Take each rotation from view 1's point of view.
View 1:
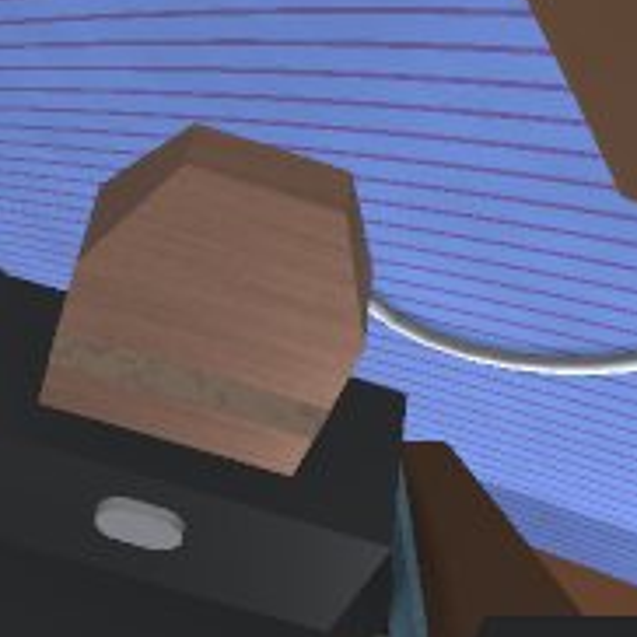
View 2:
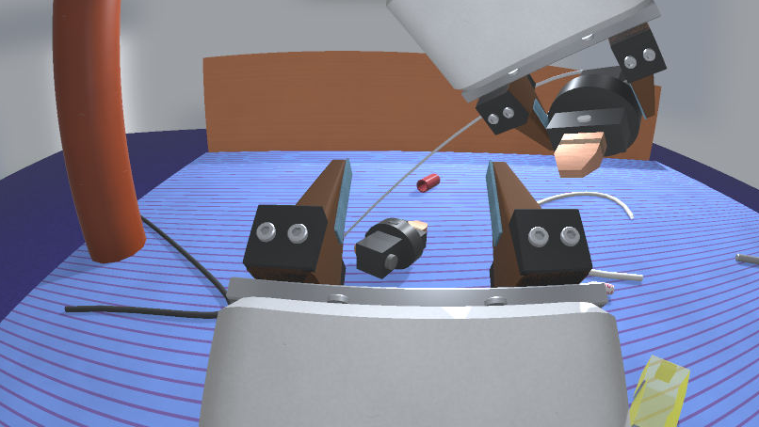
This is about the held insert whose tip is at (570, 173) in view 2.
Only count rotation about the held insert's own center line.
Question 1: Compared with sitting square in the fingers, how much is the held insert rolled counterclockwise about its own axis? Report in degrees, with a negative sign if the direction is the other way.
-11
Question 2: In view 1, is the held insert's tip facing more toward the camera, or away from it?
toward
